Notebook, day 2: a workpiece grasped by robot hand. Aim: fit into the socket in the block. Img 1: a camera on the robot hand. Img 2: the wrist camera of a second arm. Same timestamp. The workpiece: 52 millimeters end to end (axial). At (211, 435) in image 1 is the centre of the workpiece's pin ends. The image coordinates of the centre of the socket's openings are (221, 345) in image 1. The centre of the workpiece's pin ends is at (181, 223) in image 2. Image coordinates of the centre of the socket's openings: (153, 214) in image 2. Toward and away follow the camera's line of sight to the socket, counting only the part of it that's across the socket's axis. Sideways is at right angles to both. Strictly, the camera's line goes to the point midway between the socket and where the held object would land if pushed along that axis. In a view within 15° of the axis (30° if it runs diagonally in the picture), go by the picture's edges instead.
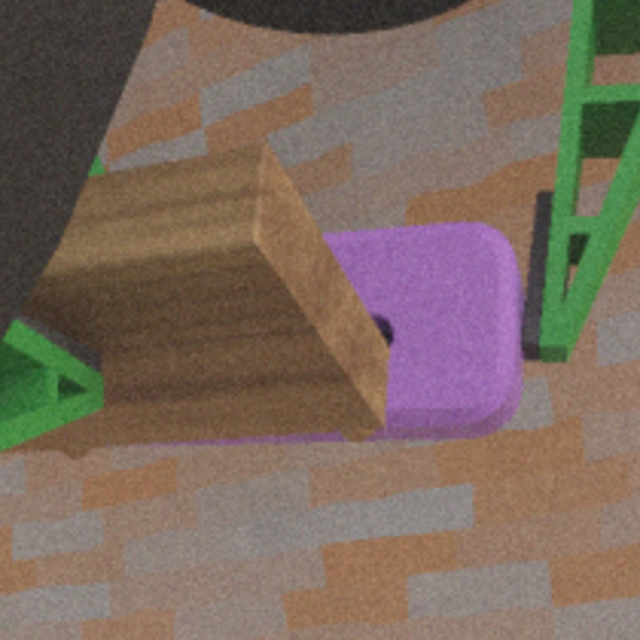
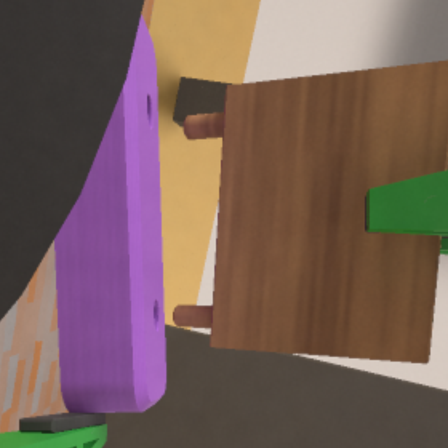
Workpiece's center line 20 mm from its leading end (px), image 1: (147, 374)
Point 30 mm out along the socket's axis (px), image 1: (140, 291)
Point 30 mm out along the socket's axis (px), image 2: (306, 203)
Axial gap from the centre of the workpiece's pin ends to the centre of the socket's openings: 0.38 cm
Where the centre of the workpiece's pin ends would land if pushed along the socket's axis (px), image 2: (164, 224)
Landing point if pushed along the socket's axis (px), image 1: (220, 439)

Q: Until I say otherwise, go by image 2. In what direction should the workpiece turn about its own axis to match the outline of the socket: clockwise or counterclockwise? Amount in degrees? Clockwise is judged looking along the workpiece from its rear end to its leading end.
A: 0.9° clockwise

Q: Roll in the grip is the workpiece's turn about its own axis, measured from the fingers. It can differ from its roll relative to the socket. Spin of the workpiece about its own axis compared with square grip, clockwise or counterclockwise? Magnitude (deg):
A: 0.7° counterclockwise

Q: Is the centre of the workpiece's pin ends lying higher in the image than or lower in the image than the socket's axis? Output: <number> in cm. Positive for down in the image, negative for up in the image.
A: 0.22

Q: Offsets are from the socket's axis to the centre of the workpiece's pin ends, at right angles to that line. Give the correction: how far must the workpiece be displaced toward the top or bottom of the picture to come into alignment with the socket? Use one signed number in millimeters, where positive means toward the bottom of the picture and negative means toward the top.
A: -2.2 mm

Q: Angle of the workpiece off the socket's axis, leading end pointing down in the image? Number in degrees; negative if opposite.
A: -2.8

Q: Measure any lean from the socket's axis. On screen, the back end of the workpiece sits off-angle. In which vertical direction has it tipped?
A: Down

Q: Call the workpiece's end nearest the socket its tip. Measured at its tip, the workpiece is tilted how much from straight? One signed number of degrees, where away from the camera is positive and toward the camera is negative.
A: +14.8°

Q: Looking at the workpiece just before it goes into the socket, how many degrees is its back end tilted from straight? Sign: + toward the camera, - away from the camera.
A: +14.8°

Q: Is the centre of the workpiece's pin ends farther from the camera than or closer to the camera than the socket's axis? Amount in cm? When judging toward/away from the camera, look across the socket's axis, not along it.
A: 1.27 cm farther

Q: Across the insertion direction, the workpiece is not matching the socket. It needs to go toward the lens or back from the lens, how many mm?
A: Toward the lens, 12.7 mm.

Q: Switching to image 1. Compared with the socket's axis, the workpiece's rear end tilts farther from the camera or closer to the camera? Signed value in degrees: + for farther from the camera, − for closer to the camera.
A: 11.7

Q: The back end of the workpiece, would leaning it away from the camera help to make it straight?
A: No
